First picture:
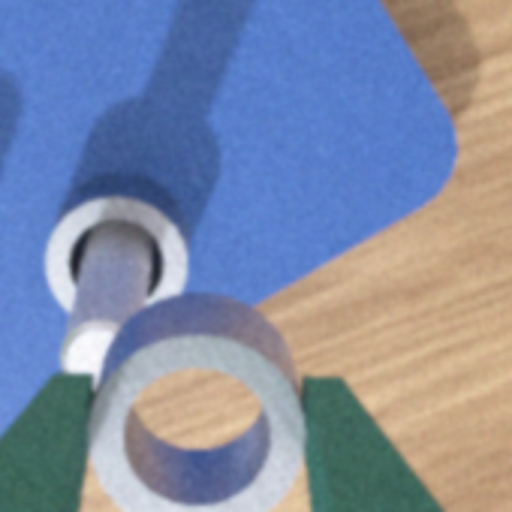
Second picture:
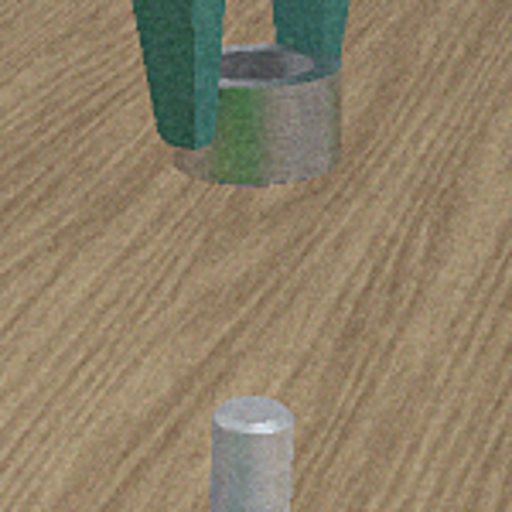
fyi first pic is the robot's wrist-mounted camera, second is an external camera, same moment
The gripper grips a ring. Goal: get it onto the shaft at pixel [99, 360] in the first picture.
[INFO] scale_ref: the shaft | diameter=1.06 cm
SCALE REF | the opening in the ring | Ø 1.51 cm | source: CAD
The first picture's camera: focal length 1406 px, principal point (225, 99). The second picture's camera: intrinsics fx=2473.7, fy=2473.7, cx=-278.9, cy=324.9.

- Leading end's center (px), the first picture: (198, 385)
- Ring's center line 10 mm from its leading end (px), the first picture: (197, 424)
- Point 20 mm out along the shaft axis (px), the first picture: (86, 433)
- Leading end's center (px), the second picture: (256, 160)
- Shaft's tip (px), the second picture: (253, 409)
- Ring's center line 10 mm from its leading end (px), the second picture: (256, 88)
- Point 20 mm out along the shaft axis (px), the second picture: (259, 267)
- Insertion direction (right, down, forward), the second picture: [0.05, 0.92, 0.38]
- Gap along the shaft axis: 28.6 mm
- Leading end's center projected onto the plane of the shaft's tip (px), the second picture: (248, 358)
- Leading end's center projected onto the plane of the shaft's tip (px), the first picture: (199, 287)
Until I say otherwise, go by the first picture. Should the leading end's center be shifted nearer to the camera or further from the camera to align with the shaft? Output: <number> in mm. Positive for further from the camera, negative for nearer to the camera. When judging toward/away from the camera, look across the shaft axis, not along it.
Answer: 11.6
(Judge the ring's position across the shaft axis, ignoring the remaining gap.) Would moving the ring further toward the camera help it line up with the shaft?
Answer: No
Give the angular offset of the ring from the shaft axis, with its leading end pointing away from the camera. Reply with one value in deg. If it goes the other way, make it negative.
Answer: 2.8
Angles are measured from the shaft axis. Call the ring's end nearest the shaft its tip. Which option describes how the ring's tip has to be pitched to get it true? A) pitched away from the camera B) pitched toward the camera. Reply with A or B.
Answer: B
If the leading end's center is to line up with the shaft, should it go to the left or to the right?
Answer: Left
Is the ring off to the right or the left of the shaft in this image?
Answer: The right
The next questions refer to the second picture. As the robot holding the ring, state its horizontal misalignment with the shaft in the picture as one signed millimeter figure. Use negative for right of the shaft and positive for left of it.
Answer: +0.9 mm
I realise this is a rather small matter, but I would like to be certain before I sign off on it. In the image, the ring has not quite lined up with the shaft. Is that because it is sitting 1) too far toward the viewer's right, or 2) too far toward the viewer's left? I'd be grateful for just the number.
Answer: 2
